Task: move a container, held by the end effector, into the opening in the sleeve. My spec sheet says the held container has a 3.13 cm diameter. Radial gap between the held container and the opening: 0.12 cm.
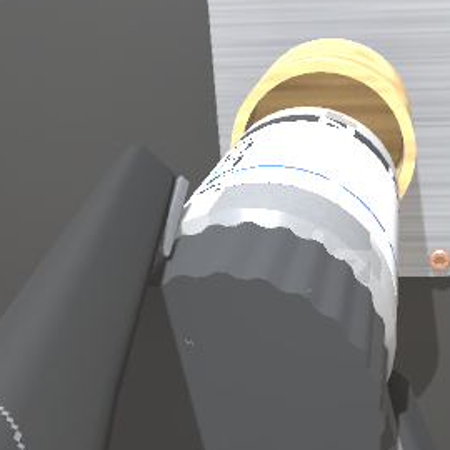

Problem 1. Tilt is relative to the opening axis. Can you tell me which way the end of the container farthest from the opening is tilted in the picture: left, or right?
Left
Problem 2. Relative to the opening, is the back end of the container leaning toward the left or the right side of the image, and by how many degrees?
Toward the left side, 2 degrees
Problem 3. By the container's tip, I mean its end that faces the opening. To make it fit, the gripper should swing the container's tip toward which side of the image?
Left
